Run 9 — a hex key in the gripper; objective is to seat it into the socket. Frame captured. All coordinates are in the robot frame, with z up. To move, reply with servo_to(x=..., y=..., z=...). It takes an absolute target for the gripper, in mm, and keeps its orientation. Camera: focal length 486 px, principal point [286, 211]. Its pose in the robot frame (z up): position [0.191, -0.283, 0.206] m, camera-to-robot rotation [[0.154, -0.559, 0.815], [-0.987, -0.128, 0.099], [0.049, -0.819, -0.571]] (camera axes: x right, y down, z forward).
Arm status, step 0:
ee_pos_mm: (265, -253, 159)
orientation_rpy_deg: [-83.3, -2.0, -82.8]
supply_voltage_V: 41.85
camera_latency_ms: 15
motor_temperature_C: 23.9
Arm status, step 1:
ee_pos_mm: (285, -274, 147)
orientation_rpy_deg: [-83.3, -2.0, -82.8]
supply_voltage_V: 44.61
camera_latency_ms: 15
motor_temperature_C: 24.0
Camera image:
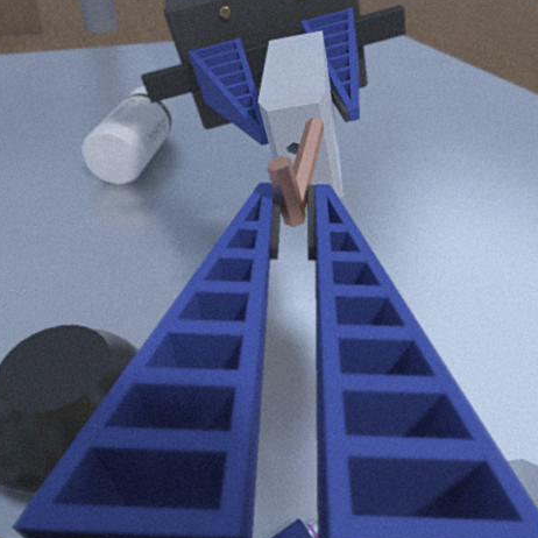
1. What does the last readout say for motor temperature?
24.0 C

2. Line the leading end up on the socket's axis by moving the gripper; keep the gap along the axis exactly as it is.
servo_to(x=285, y=-269, z=132)
